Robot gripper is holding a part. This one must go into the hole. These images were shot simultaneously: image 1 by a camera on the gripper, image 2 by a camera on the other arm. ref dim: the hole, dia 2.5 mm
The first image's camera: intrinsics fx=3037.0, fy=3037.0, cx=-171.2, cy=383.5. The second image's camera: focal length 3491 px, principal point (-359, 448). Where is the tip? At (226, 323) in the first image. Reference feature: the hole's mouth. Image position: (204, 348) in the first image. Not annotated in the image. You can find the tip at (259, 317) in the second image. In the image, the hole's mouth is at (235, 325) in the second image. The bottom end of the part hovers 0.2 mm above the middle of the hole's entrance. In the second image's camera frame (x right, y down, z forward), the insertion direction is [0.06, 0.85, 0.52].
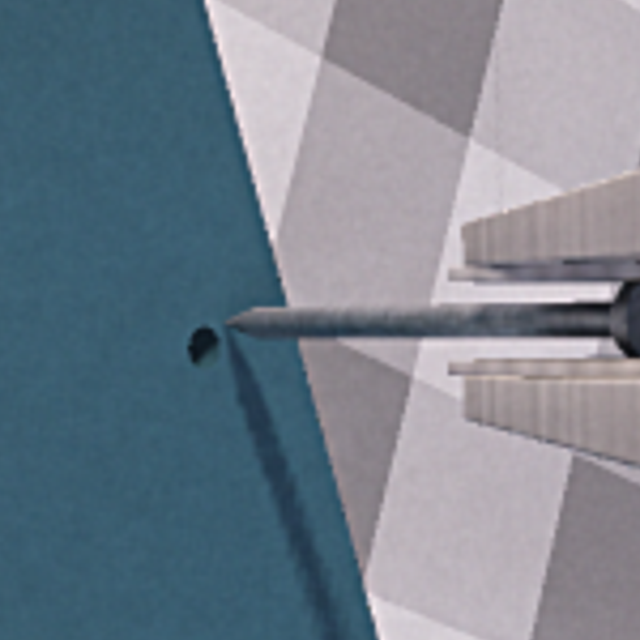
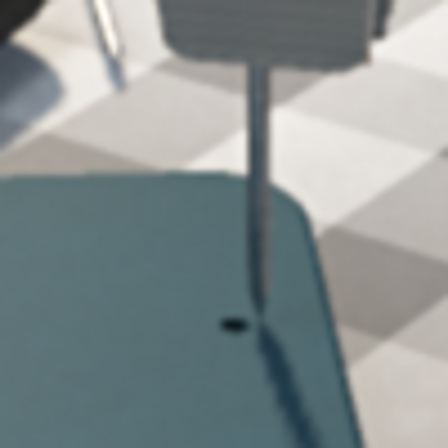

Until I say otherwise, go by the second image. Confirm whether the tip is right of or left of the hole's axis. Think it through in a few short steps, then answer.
Tip at (259, 317), hole at (235, 325)
Gap along the axis ≈ 0.2 mm
Pushed straight in, it lands at (259, 319)
Its miss has a component of 24.3 px right
Scale that way ≈ 13.06 px/mm
Offset = 24.3 / 13.06 = 1.9 mm
Answer: right
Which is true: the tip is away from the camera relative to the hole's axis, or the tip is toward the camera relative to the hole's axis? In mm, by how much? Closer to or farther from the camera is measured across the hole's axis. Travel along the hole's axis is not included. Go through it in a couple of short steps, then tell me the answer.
The second image: tip at (259, 317), hole at (235, 325)
The first image: tip at (226, 323), hole at (204, 348)
Let g be the gap along the axis, d the offset away from the second image's camera, and s the offset to the right in the second image
s ≈ 1.9 mm
In the second image it looks 0.6 mm out along the axis: 0.87 g + 0.49 d = 0.6
In the first image it looks -1.5 mm across the axis (down is positive): -0.97 d - 0.25 s = -1.5
Solving: g = 0.1 mm, d = 1.1 mm
Answer: away, 1.1 mm
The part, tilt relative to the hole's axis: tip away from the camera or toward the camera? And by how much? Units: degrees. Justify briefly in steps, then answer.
Tip at (259, 317)
20 mm back along its center line: (259, 83)
If it were straight, that would be at (269, 84)
The difference has a component of 1.4 px away from the camera
At about 5.81 px/mm, that's 1.4 / 5.81 = 0.2 mm
Its tail end leans asin(0.2 / 20) = 1° that way, so its tip points toward the camera
Answer: toward, 1°
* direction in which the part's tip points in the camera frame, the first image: [-0.55, -0.01, 0.83]
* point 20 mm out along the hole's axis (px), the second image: (243, 92)
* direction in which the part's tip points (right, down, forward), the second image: [0.09, 0.86, 0.50]
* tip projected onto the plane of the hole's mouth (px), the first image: (224, 323)
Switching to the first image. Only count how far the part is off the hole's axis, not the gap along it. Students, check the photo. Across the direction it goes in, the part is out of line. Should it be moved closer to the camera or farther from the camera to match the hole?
Closer
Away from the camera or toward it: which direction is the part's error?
Away from the camera.
